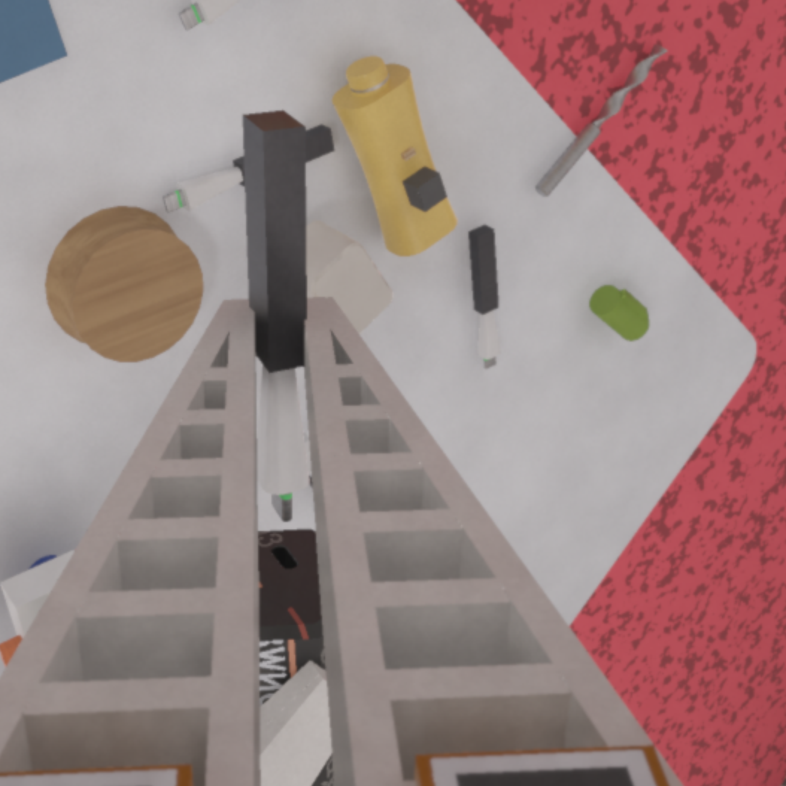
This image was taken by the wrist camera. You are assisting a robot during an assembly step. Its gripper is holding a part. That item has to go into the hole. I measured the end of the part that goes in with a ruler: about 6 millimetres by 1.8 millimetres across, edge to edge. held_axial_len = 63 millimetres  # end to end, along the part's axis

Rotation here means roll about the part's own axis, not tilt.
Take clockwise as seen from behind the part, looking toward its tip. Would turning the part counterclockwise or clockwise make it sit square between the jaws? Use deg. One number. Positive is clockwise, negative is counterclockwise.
19.1
